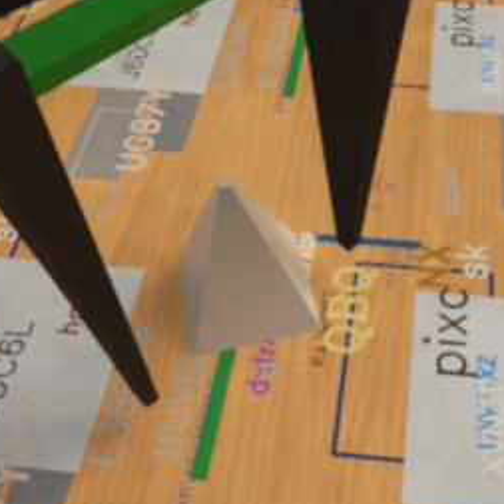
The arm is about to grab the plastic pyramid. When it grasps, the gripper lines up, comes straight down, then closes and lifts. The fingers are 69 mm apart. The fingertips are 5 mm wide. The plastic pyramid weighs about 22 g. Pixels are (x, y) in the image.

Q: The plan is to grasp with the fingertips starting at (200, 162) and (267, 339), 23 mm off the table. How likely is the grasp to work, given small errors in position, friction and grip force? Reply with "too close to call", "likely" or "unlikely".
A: likely
